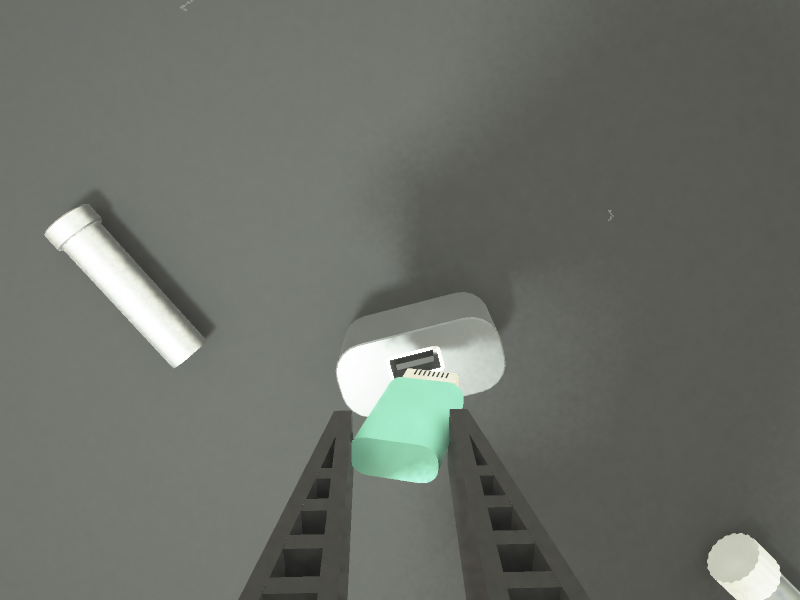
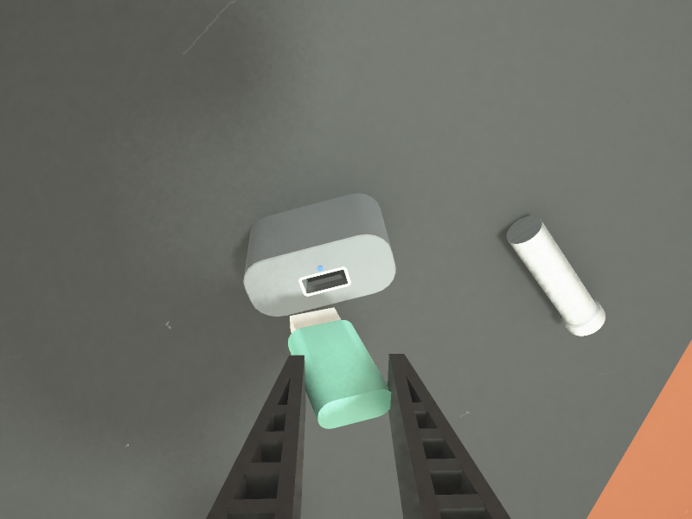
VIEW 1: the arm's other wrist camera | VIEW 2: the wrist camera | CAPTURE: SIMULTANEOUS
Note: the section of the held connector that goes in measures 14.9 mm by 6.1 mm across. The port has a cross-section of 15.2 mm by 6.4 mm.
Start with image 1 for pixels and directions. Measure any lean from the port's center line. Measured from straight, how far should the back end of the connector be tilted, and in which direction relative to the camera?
2°, toward the camera
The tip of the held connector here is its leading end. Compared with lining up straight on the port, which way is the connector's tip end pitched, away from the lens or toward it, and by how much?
Toward the lens, 2°
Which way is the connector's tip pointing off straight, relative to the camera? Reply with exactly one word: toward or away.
toward
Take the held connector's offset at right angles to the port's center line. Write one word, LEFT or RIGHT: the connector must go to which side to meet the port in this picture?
LEFT
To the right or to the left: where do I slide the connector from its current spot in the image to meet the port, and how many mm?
To the left, 5 mm
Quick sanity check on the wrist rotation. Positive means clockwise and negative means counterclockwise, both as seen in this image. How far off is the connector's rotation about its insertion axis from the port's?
15°
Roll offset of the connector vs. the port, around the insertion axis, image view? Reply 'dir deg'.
cw 15
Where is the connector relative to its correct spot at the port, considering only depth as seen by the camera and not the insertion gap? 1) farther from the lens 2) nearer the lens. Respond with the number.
2
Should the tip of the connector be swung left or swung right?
It should be swung left.
